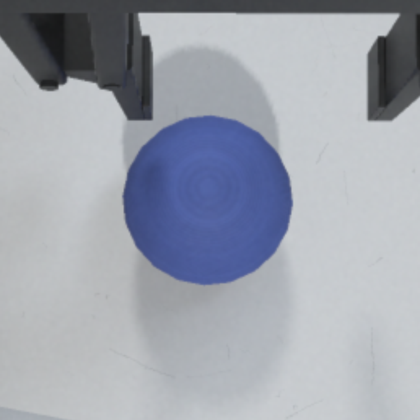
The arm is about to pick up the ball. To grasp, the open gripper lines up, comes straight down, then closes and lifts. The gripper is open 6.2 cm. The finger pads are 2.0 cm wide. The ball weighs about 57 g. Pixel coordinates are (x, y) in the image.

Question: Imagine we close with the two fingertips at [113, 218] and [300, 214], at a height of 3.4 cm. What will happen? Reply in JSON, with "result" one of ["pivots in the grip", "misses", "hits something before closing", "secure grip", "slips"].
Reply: {"result": "secure grip"}
